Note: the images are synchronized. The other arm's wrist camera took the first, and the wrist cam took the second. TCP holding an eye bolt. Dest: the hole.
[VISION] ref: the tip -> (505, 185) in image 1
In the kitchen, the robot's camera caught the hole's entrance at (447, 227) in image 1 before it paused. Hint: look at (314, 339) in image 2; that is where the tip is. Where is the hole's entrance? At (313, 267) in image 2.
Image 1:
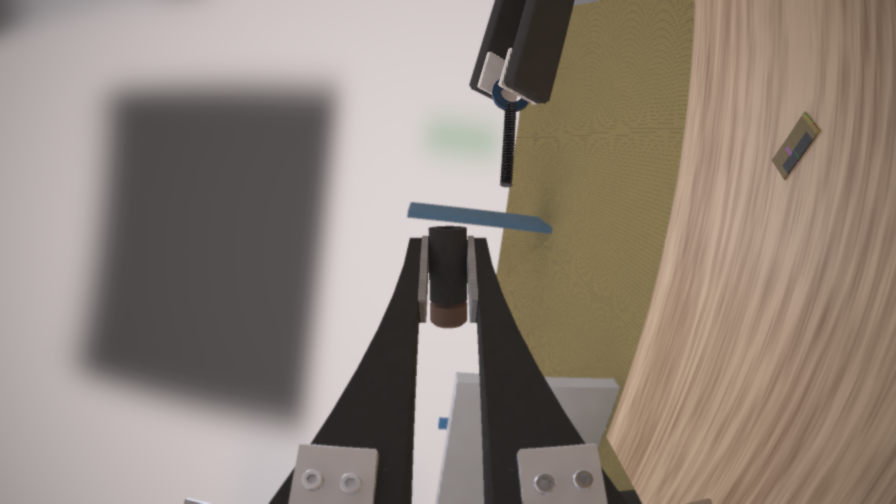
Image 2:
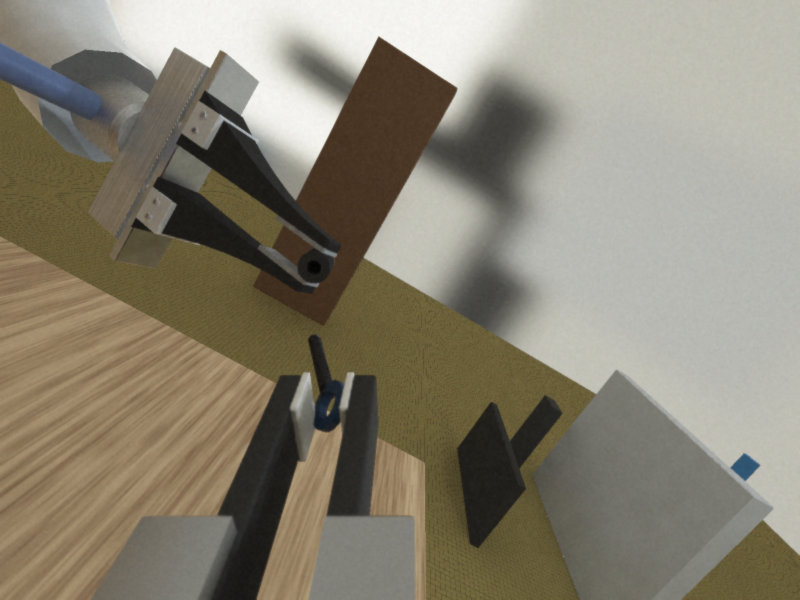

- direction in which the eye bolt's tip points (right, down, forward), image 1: [-0.10, 0.98, -0.16]
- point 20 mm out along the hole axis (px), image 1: (447, 169)
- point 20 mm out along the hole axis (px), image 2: (307, 273)

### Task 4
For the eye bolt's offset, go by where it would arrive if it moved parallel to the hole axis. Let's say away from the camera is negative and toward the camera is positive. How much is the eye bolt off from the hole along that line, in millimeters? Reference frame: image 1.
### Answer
-16.4 mm

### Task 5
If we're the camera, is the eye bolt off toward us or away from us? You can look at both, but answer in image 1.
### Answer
away from us
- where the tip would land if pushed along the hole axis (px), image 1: (505, 222)

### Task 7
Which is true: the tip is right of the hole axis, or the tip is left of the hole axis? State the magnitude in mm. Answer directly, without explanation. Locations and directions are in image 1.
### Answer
right, 20.8 mm

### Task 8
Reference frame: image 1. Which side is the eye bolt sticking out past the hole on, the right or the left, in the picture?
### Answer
right
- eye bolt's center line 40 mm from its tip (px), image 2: (330, 405)

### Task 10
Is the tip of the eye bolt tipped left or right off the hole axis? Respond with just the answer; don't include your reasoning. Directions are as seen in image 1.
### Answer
left

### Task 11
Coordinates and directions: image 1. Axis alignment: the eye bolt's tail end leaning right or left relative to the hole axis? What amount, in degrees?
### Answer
right, 5 degrees

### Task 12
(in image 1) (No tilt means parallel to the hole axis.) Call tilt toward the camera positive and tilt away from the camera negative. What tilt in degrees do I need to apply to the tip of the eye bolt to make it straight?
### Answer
-20°

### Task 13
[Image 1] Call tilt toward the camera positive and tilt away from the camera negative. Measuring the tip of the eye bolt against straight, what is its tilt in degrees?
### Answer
+20°
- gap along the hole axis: 14.0 mm
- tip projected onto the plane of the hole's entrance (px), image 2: (317, 330)
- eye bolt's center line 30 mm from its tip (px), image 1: (510, 115)

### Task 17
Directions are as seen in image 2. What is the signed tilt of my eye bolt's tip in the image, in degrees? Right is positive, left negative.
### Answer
-12°
